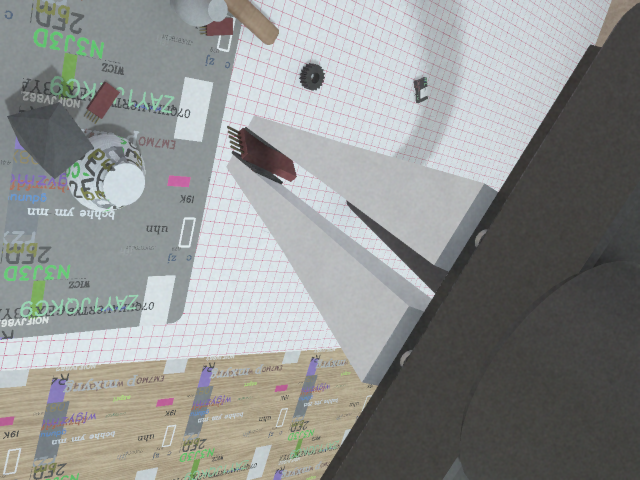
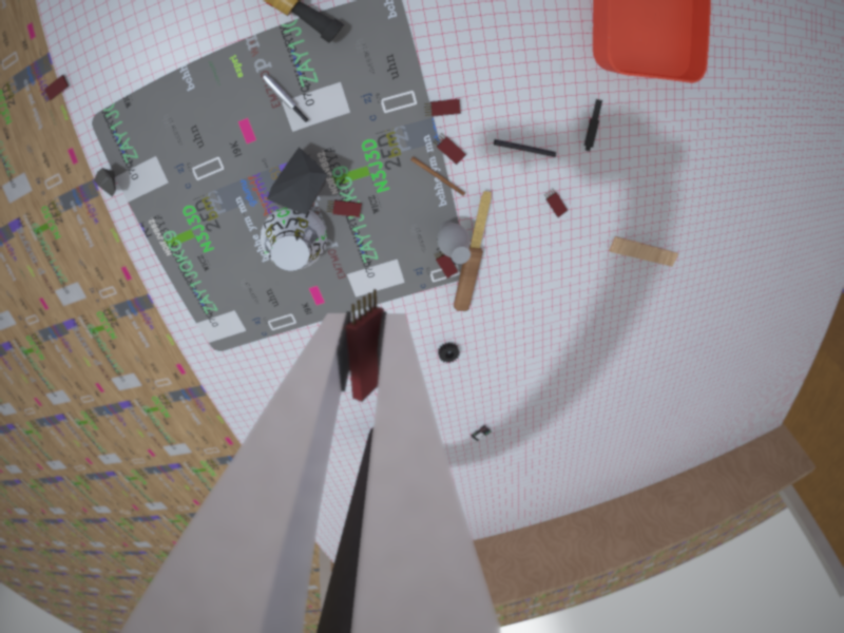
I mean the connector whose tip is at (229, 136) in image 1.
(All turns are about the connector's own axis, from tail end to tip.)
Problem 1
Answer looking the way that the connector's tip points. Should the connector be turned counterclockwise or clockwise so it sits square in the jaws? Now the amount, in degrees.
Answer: 29° clockwise
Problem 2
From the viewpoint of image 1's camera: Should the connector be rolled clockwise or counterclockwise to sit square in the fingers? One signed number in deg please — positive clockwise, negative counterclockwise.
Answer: -29
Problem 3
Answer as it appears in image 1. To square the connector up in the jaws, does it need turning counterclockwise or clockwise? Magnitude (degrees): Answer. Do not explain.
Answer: 29° counterclockwise
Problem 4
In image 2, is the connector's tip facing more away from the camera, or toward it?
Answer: Toward
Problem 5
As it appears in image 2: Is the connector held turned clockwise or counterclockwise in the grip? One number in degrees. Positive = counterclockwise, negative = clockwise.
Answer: -29
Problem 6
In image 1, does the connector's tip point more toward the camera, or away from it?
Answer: Toward
